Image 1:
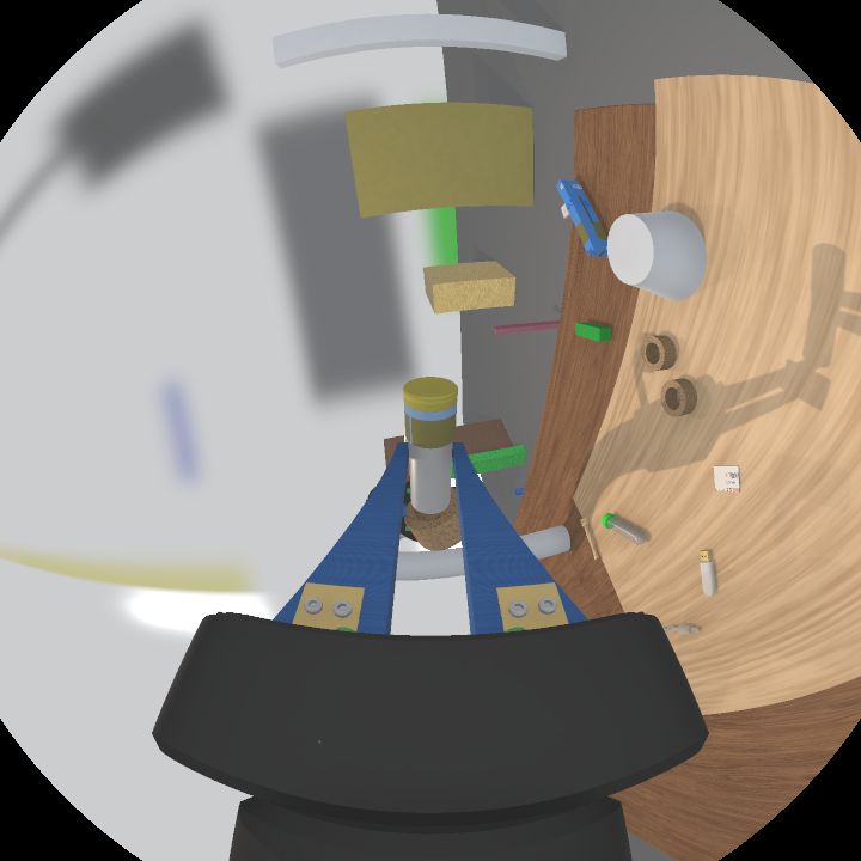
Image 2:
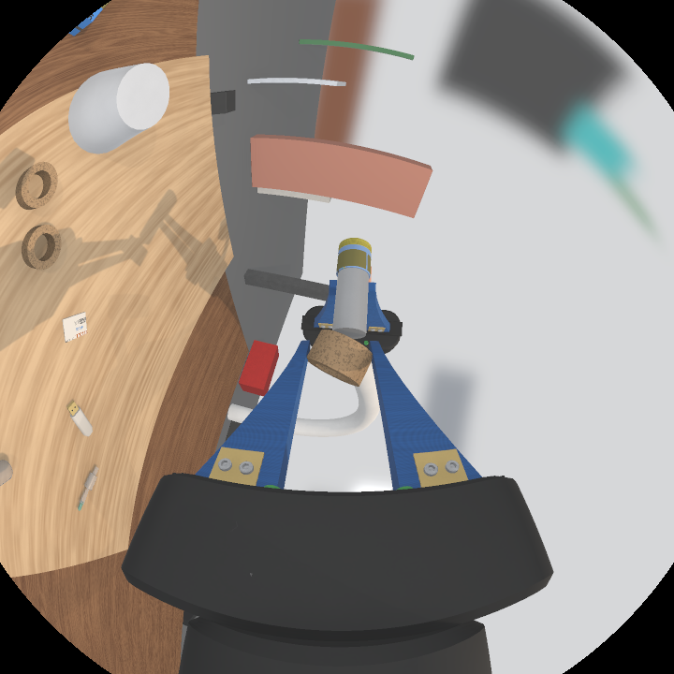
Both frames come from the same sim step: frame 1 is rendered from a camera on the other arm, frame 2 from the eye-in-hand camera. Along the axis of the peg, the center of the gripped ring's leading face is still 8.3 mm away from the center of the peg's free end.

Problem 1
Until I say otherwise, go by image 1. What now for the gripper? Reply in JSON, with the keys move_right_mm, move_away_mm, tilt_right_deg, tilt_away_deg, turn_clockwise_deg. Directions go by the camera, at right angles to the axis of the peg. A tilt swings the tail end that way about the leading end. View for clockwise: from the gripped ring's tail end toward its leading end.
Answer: {"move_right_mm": -0.7, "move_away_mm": -3.2, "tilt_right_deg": -22, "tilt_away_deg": 0, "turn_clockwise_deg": 0}
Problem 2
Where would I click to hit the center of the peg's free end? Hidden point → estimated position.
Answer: (430, 500)
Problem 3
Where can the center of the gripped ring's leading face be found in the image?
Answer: (431, 506)
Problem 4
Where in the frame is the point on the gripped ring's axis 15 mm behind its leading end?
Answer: (440, 522)
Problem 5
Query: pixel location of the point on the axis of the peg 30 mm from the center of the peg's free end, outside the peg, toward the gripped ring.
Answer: (430, 534)
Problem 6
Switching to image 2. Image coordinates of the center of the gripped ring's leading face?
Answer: (346, 344)
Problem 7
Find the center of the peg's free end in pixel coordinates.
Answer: (349, 333)
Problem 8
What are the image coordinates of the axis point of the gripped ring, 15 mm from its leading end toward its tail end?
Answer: (336, 365)
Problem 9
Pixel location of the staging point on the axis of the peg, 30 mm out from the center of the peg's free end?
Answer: (345, 379)
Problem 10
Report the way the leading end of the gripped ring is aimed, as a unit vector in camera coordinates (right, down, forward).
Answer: [0.45, -0.86, 0.25]
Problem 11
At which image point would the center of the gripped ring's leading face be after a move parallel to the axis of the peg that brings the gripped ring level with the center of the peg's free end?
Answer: (347, 331)
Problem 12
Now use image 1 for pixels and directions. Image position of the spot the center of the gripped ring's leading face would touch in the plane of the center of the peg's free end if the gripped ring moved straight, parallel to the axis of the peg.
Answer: (431, 496)
